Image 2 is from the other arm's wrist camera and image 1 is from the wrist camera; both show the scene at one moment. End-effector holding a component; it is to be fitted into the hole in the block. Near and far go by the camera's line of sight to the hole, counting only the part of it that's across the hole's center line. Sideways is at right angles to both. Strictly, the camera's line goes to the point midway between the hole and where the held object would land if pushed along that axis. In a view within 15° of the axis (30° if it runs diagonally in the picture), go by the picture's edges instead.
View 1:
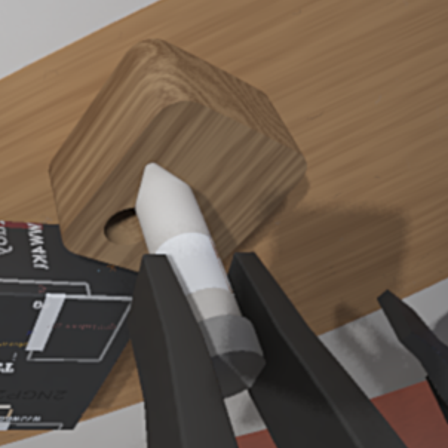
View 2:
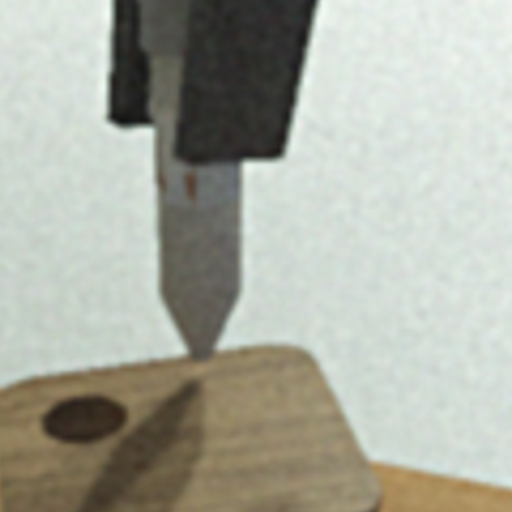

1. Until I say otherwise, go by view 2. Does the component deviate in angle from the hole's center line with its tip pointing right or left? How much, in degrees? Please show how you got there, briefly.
Tip at (201, 358)
30 mm back along its center line: (199, 188)
If it were straight, that would be at (191, 192)
The difference has a component of 8.8 px right
At about 6.39 px/mm, that's 8.8 / 6.39 = 1.4 mm
Its back end leans asin(1.4 / 30) = 3° that way, so its tip points left
Final answer: 3° left
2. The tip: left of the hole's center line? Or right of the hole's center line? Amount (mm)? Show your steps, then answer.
Tip at (201, 358), hole at (84, 418)
Gap along the axis ≈ 2.7 mm
Pushed straight in, it lands at (201, 372)
Its miss has a component of 121.4 px right
Scale that way ≈ 5.93 px/mm
Offset = 121.4 / 5.93 = 20.5 mm
Final answer: 20.5 mm right
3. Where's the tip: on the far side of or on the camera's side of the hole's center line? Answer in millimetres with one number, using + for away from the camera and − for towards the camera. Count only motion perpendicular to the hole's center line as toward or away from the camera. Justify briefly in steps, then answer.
View 2: tip at (201, 358), hole at (84, 418)
View 1: tip at (151, 168), hole at (130, 226)
Let g be the gap along the axis, d the offset away from view 2's camera, and s the offset to the right in view 2
s ≈ 20.5 mm
In view 2 it looks 7.6 mm out along the axis: 0.84 g + 0.53 d - 0.03 s = 7.6
In view 1 it looks -11.8 mm out along the axis: 0.76 g - 0.51 d - 0.4 s = -11.8
Solving: g = 2.7 mm, d = 11.1 mm
Final answer: 11.1
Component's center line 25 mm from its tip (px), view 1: (178, 241)
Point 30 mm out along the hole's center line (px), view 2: (62, 251)
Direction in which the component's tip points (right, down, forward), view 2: [0.04, 0.83, 0.56]
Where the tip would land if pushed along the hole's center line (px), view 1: (148, 161)
